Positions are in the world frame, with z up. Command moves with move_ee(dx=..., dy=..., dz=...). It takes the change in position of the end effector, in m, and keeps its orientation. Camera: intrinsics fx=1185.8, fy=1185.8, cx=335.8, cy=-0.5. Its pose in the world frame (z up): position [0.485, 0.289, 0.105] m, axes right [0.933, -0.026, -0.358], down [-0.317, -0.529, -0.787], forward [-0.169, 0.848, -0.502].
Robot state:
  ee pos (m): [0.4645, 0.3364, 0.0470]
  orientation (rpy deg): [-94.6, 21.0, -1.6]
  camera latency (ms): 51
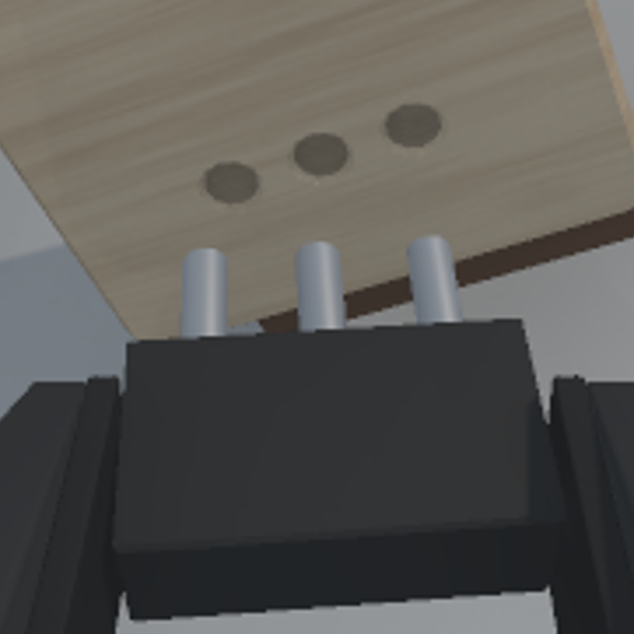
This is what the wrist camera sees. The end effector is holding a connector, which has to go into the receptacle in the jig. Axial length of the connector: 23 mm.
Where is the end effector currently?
[0.4645, 0.3364, 0.0470]
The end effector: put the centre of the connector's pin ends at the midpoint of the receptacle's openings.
move_ee(dx=-0.0002, dy=0.0129, dz=-0.0018)
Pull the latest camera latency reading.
51 ms
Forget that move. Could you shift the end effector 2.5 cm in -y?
move_ee(dx=0.0000, dy=-0.0250, dz=0.0000)
